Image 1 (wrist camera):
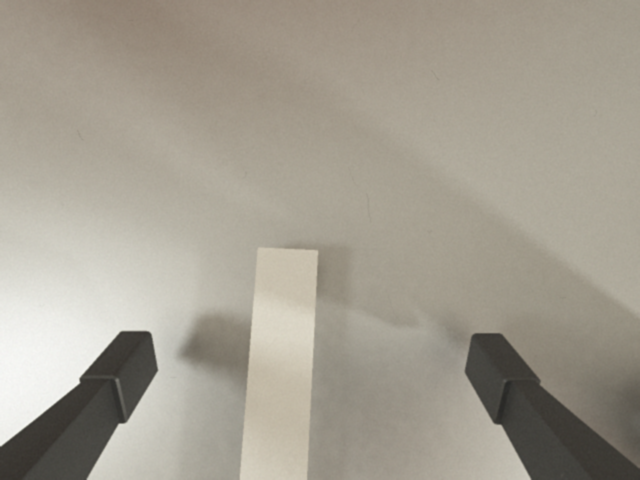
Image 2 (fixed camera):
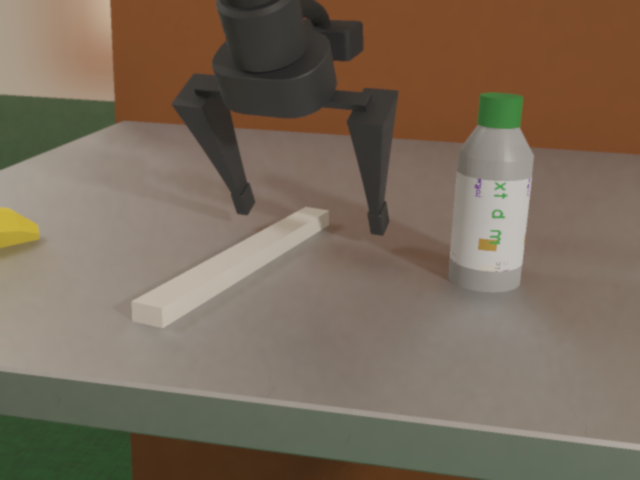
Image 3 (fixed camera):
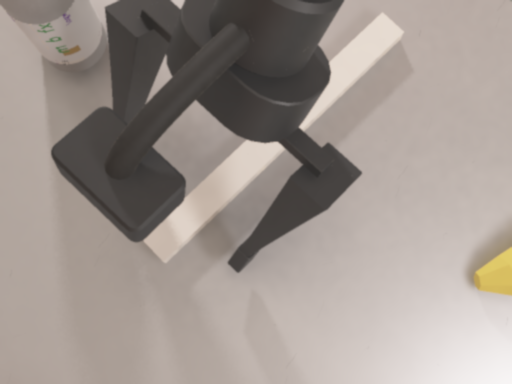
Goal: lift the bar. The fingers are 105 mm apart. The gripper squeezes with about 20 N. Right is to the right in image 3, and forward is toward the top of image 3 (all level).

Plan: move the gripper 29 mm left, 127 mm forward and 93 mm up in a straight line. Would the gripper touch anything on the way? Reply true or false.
true
